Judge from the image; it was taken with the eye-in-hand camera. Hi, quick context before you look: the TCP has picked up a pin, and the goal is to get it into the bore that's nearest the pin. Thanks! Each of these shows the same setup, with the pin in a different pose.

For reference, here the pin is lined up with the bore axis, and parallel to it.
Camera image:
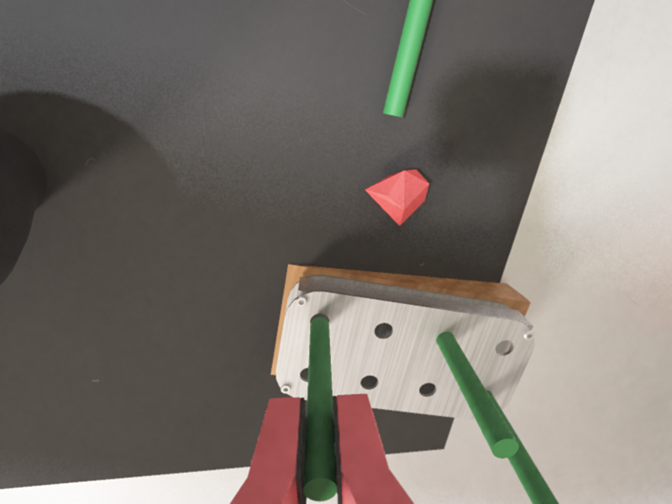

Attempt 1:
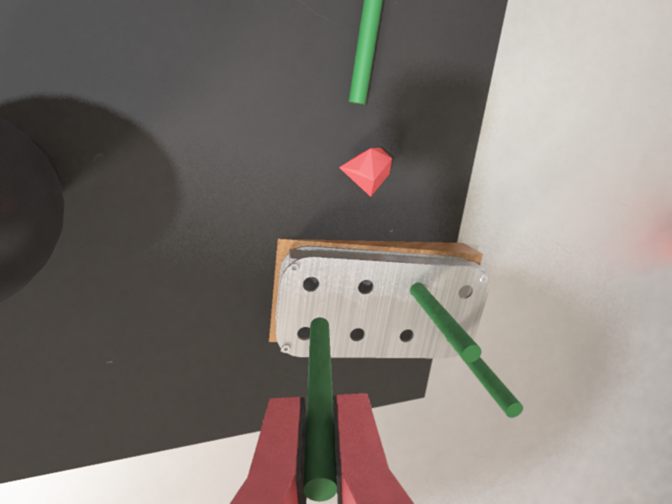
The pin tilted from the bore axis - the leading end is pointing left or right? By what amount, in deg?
right, 7 degrees
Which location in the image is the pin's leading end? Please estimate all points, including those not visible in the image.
(319, 325)
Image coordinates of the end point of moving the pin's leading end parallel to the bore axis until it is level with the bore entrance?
(311, 291)
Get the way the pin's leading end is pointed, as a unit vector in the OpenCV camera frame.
[-0.04, -0.36, 0.93]
